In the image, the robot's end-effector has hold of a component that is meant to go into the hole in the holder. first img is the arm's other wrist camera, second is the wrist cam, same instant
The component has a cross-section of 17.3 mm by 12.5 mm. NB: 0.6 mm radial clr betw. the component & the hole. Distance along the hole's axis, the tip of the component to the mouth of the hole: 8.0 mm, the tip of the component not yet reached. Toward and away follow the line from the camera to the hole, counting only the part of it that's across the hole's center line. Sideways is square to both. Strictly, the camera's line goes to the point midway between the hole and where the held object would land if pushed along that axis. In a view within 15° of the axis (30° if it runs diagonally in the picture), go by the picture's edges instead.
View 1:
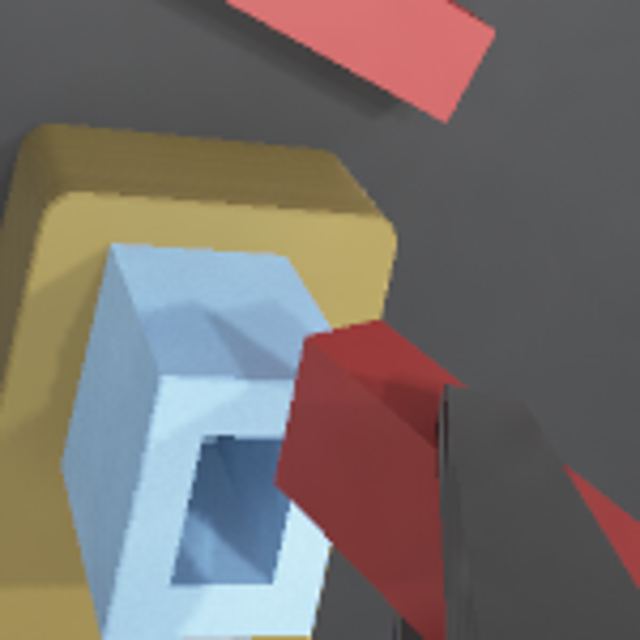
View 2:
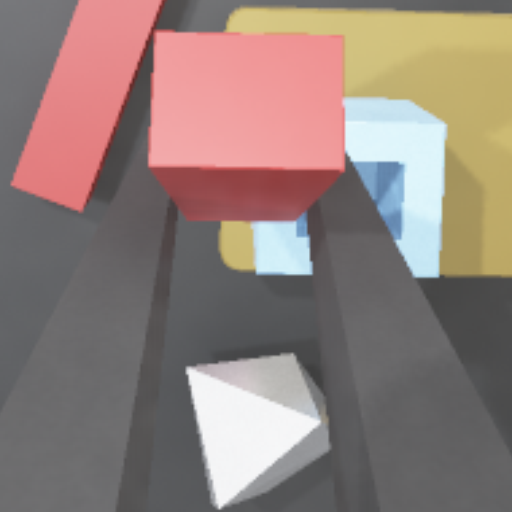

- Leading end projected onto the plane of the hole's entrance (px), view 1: (304, 358)
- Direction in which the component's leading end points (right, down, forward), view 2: [-0.01, 0.27, 0.96]
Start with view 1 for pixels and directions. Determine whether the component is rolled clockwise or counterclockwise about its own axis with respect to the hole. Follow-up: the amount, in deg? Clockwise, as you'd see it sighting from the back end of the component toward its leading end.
0°
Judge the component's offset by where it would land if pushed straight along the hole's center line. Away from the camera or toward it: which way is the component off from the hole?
toward
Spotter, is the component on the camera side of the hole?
Yes
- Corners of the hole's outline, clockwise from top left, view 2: (299, 159), (405, 162), (401, 239), (296, 236)
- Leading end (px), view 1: (327, 398)
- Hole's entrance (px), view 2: (350, 199)
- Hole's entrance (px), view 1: (238, 510)
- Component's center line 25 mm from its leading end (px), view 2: (243, 160)
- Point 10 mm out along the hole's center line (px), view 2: (359, 215)
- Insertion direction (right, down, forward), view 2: [-0.01, -0.08, 1.00]
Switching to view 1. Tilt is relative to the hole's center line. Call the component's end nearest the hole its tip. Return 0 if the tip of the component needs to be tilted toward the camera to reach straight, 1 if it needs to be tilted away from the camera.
1
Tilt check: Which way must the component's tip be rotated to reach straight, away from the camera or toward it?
The tip must be rotated 12° away from the camera.
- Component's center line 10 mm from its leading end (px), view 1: (385, 450)
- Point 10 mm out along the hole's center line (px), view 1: (263, 571)
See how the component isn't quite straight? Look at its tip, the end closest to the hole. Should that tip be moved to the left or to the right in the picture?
Right
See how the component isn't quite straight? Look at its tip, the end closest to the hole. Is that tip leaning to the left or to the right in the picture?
Left
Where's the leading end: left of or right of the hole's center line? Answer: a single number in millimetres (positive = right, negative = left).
15.2
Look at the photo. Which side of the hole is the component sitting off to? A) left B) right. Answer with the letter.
B
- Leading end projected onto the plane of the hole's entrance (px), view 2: (241, 172)
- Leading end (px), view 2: (241, 183)
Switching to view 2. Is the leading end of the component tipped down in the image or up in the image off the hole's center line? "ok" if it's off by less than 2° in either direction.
Down
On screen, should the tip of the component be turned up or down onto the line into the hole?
up
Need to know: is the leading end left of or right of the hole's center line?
Left
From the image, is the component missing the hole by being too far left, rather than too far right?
Yes
